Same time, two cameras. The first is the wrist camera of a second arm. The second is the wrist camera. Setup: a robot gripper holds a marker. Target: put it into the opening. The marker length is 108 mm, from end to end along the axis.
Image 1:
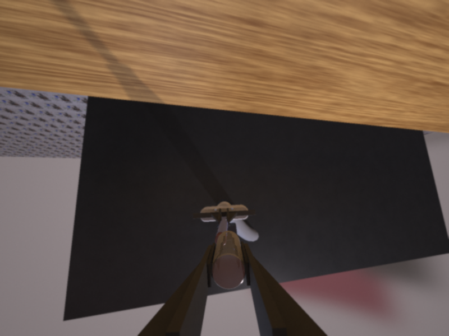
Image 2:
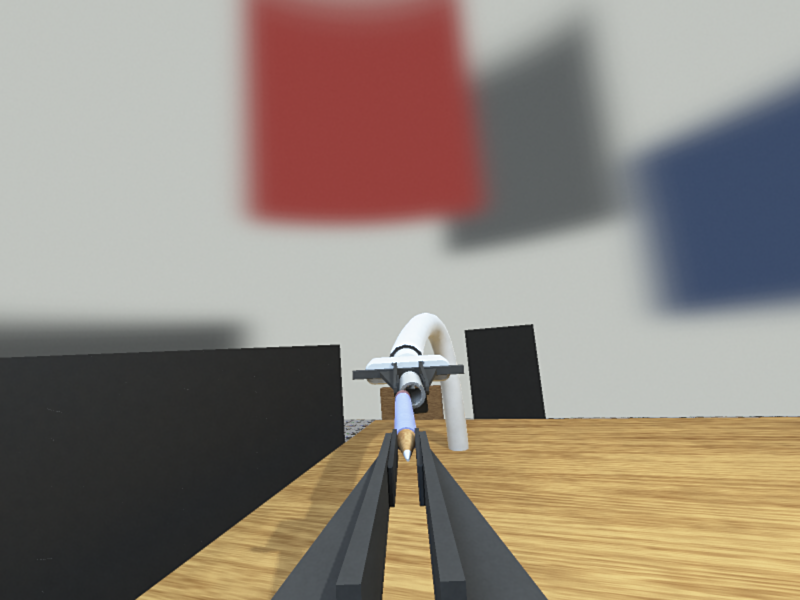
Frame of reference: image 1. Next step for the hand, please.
Move the marker 7.3 mm right and 1.6 mm closer to the camera. Then guide it straight in.
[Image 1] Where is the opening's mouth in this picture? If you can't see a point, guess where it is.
[228, 242]
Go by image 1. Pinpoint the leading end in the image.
[220, 240]
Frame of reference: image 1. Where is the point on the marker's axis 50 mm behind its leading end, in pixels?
[222, 228]
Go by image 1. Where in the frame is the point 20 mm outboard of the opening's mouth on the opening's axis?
[228, 235]
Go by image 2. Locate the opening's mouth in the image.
[412, 395]
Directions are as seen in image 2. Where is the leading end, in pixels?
[402, 397]
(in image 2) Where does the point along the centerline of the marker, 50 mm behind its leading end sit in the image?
[404, 416]
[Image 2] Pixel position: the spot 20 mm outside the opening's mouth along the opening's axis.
[413, 401]
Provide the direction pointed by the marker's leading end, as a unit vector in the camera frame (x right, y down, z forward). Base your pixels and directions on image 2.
[-0.01, 0.08, 1.00]
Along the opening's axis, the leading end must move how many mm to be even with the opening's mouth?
Unclear at this size: about 0 to 16 mm. A closer look would help.
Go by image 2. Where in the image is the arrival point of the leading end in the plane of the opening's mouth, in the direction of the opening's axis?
[402, 394]
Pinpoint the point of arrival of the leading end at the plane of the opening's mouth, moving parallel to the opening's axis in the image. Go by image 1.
[220, 243]
